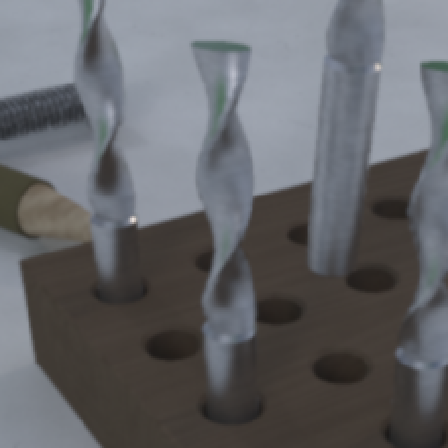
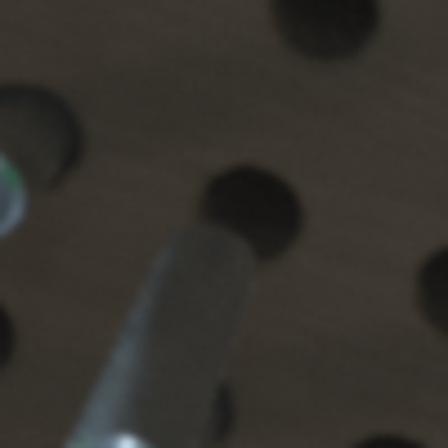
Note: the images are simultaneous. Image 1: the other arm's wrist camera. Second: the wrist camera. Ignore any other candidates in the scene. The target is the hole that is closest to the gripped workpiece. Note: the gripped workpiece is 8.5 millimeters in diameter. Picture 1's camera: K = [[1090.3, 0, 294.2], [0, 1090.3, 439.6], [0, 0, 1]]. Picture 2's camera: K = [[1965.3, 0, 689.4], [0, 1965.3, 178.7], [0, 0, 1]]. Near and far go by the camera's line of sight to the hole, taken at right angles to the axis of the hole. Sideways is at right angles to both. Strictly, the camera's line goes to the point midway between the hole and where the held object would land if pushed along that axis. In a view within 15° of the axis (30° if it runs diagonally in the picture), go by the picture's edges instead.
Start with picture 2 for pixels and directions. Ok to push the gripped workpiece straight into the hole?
Not yet. Tilt the gripped workpiece's back end 4° closer to the camera, pivoting on its leading end. Shift the gripped workpiece 1.3 mm right and 2.6 mm farther from the camera. Then guide it straight in.
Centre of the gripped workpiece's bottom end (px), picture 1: [330, 266]
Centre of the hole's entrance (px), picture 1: [340, 364]
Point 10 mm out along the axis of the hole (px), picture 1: [343, 316]
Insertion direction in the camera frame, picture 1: [-0.01, 0.78, 0.63]
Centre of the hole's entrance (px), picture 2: [248, 218]
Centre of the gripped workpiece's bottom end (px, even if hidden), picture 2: [209, 264]
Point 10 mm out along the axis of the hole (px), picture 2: [229, 257]
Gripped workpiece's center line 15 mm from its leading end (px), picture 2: [173, 349]
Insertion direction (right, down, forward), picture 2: [-0.04, -0.34, 0.94]
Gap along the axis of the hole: 18.6 mm
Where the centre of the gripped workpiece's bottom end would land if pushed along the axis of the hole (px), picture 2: [247, 190]
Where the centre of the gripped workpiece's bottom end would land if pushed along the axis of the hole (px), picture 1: [327, 359]
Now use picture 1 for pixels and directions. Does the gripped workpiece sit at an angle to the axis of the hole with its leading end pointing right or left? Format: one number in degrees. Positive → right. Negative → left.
-4
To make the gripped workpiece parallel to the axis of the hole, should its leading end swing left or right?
Right
